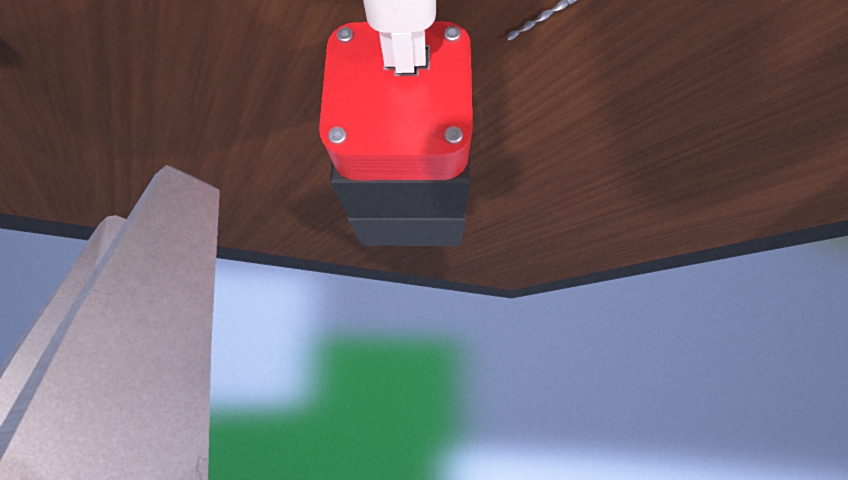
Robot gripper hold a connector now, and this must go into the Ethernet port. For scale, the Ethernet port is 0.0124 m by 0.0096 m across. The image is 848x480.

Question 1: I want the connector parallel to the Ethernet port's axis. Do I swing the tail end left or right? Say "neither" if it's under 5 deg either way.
neither
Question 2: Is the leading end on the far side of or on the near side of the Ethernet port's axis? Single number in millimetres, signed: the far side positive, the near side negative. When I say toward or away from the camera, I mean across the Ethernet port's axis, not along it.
-3.2
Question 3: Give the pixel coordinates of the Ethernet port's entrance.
(406, 57)
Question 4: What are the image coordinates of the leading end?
(405, 57)
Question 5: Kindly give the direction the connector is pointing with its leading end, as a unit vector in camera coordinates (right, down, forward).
[0.03, 0.30, 0.95]
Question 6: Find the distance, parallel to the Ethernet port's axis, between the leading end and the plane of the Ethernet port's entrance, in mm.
3.9 mm
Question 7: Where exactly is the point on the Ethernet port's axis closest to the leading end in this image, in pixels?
(406, 47)
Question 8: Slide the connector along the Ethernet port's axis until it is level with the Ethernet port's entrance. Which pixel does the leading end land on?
(406, 66)
